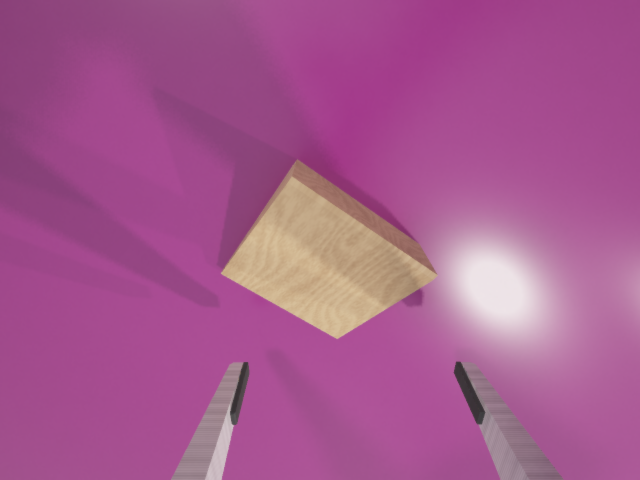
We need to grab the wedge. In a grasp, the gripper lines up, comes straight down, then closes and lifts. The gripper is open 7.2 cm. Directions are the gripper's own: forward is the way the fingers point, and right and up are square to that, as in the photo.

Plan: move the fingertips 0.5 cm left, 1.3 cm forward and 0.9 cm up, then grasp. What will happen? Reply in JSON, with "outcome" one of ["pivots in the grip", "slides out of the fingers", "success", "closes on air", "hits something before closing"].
{"outcome": "slides out of the fingers"}
